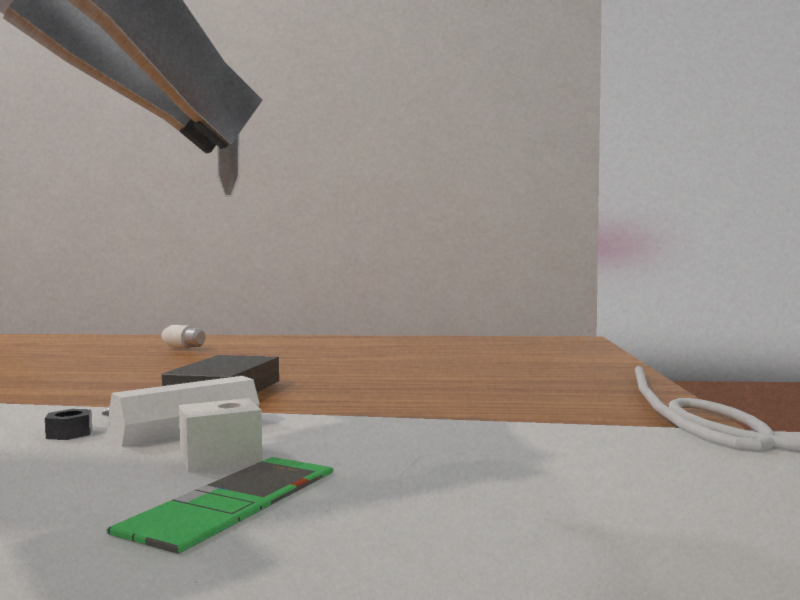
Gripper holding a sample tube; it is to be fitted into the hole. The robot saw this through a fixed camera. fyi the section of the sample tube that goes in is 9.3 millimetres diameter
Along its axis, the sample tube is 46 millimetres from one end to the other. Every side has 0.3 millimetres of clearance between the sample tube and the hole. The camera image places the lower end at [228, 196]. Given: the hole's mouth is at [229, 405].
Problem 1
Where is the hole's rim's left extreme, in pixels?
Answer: [217, 406]
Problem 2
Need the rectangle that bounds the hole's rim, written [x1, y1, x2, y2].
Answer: [217, 402, 241, 408]
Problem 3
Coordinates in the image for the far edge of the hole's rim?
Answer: [229, 403]
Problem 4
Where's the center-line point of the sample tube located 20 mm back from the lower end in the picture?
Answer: [228, 148]
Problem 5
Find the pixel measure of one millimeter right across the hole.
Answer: 2.4
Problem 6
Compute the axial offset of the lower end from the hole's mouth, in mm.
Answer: 88.6 mm
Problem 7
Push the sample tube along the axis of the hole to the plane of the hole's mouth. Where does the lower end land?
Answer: [233, 404]
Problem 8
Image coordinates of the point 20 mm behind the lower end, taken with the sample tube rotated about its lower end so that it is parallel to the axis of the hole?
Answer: [226, 148]
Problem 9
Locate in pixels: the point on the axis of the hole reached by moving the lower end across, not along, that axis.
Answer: [223, 196]
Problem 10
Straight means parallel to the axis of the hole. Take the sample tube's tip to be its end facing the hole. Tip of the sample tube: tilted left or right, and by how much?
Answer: Left by 2°
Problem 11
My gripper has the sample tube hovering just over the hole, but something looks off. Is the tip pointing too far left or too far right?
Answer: Too far left.
